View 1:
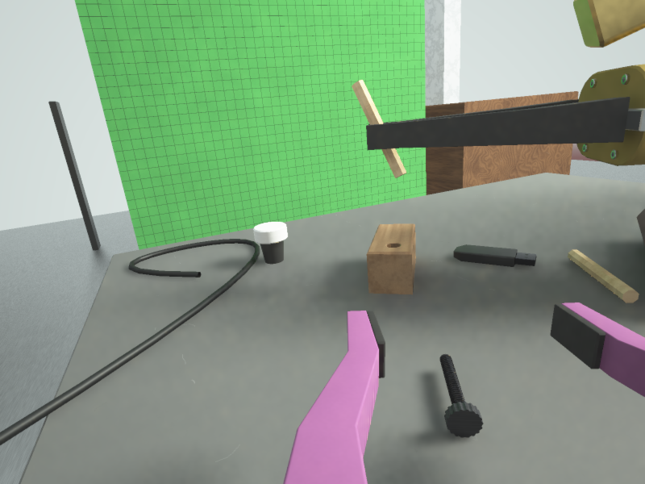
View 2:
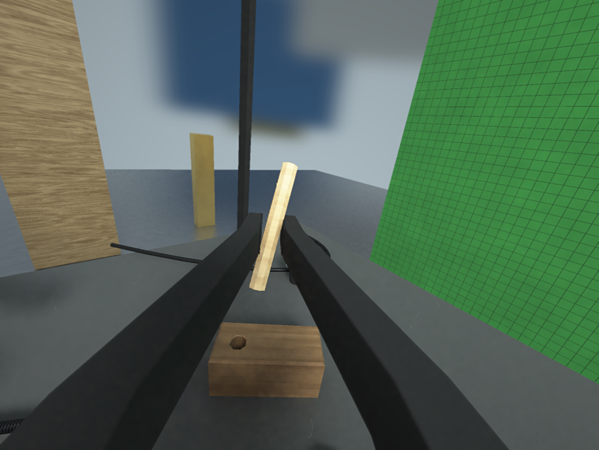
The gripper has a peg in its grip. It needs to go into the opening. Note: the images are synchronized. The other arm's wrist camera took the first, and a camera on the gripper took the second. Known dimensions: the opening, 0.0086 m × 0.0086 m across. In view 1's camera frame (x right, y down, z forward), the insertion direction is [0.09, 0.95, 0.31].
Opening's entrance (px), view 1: [393, 245]
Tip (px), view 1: [401, 175]
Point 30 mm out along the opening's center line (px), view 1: [391, 198]
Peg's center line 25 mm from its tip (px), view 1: [383, 138]
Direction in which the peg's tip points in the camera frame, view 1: [0.43, 0.90, 0.01]
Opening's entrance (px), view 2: [238, 342]
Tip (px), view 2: [256, 288]
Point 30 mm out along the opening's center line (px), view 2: [239, 299]
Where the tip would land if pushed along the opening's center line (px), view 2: [253, 351]
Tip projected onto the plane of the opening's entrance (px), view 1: [402, 240]
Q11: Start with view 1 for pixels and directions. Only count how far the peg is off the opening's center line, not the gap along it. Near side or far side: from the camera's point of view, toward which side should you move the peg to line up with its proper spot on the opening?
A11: Near side
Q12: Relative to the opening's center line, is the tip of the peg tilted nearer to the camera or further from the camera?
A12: Nearer
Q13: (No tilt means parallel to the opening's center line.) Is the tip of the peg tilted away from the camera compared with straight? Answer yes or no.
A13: no
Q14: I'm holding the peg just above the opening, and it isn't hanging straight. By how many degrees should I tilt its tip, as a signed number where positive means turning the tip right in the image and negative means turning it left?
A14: -23.1°
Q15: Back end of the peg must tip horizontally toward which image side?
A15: Right
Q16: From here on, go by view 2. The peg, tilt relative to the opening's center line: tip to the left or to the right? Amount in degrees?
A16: 12.8 deg left
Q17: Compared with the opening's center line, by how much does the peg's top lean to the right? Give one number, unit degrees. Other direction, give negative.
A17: 12.8
